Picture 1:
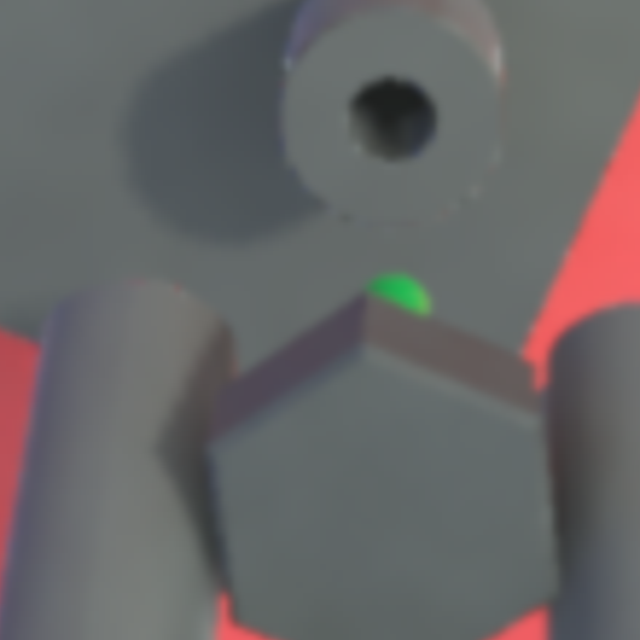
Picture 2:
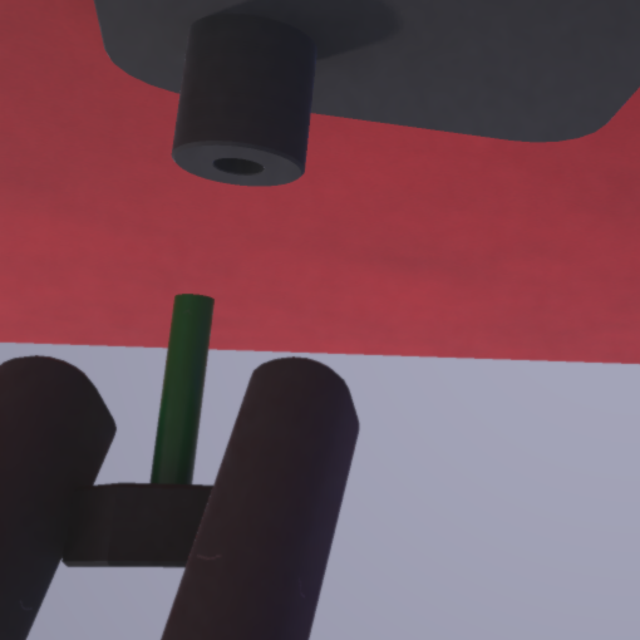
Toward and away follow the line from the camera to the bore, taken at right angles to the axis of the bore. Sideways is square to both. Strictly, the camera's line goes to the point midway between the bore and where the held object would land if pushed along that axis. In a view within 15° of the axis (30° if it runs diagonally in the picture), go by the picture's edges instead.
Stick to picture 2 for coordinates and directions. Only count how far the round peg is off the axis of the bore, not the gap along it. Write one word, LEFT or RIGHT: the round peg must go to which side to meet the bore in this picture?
RIGHT
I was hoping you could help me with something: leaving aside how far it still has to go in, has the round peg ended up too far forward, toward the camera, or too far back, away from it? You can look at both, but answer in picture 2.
forward
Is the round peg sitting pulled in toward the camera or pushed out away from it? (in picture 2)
Pulled in toward the camera, 5.7 mm.
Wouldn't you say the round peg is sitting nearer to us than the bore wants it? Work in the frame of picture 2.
Yes
